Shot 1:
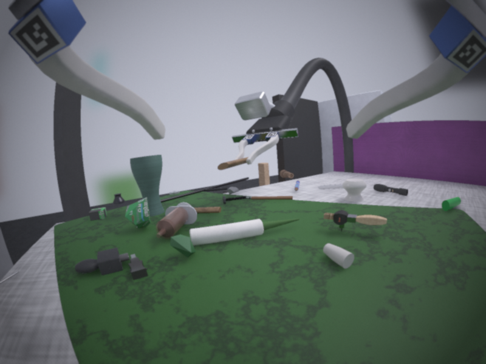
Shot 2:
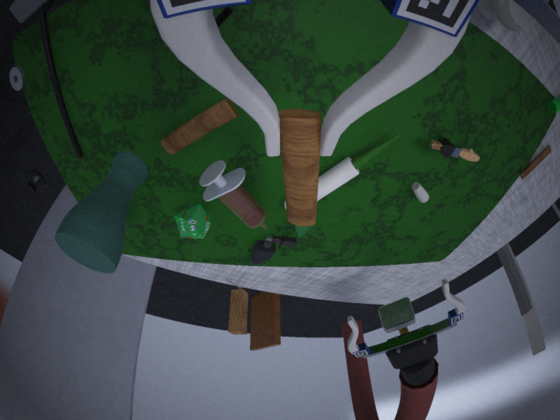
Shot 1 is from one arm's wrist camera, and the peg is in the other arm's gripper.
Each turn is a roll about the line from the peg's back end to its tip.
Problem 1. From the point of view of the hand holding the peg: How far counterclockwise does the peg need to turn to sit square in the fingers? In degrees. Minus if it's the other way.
15

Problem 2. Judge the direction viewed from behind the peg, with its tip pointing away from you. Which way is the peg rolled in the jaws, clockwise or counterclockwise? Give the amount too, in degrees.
15 degrees clockwise

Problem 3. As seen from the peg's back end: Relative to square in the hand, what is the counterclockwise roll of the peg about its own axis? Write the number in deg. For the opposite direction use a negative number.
-15

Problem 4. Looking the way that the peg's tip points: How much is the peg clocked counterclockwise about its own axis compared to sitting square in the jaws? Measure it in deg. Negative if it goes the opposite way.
-15
